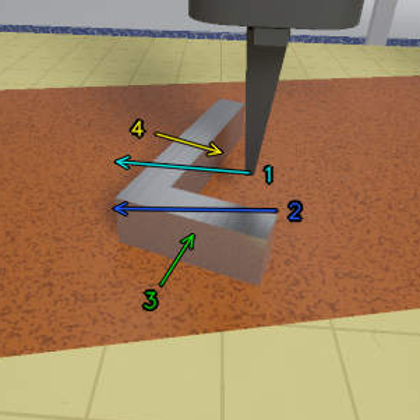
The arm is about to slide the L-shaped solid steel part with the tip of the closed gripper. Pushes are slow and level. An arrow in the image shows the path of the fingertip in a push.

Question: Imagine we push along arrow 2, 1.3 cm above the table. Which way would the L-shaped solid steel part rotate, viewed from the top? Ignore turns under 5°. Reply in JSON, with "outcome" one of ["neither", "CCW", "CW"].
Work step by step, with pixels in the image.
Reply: The push goes from (276, 210) to (114, 208).
In the image, it goes mostly left.
The center of mass is at (197, 177).
The push's line passes below the center of mass.
Pushing left, below the center of mass, turns it clockwise.
Answer: {"outcome": "CW"}
